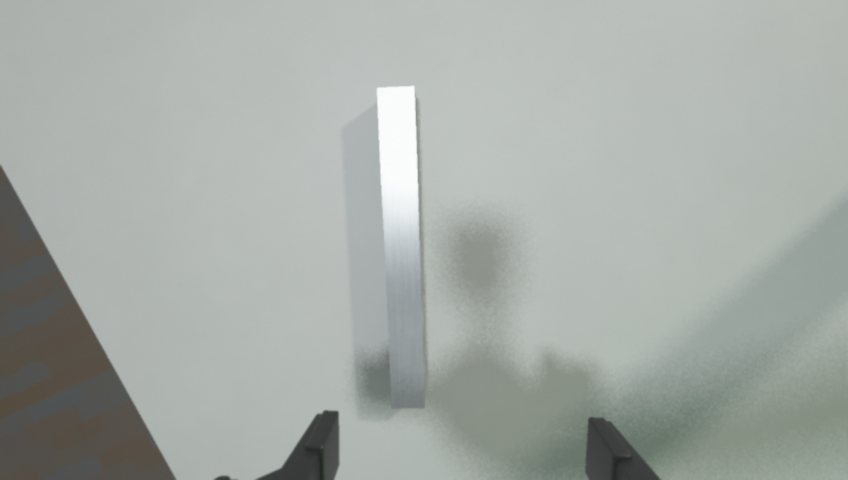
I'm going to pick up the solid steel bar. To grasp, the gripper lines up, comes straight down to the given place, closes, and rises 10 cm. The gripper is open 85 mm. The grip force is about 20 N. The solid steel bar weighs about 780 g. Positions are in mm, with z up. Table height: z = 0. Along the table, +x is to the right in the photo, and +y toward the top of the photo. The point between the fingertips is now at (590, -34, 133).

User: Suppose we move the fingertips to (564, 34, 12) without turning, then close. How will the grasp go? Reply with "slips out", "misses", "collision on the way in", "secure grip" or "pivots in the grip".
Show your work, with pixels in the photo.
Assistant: Open fingertips: (340, 218) and (479, 220)
Their height above the table: 12 mm
Way in: clear.
The fingers overlap it by 14 mm from their tips.
Width at the pads: 20 mm
Once gripped, the pads press on it head-on.
Weight: about 780 g
Center of mass: (404, 251), 20 mm horizontally from the middle of where it's gripped
The pads can hold that.
Answer: secure grip

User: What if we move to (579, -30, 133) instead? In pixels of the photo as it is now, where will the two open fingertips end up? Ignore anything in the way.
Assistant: (308, 427) and (554, 434)

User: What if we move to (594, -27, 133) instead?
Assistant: (351, 419) and (599, 426)

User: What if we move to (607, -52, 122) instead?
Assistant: (392, 467) and (621, 474)

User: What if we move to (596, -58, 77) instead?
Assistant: (380, 419) and (557, 424)

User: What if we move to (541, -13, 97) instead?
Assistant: (244, 343) and (443, 347)
